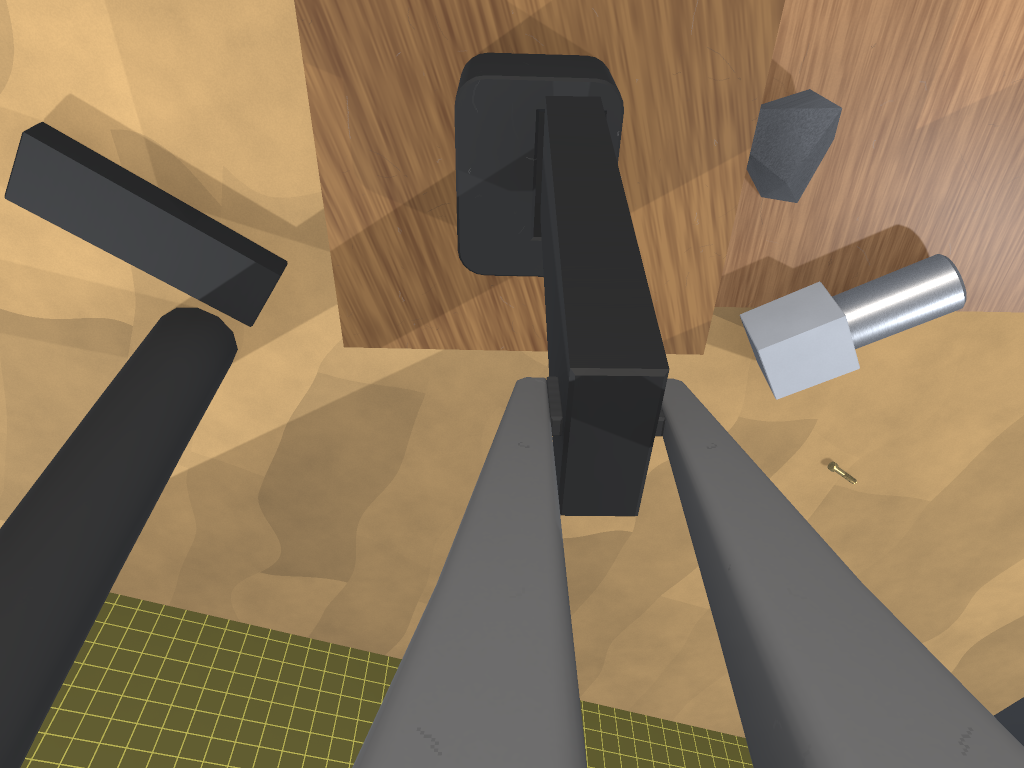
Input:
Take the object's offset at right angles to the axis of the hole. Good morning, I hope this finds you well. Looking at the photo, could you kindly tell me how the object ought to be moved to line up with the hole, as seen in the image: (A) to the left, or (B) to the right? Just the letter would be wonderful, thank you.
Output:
A
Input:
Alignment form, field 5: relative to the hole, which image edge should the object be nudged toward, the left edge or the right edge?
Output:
Left edge
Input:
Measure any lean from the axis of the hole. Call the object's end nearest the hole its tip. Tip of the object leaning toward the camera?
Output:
Yes
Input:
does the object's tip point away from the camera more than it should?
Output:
no
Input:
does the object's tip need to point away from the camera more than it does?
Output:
yes
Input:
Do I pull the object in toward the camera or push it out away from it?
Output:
Push it out away from the camera, 10 mm.
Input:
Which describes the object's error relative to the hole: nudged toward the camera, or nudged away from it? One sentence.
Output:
It's nudged toward the camera.
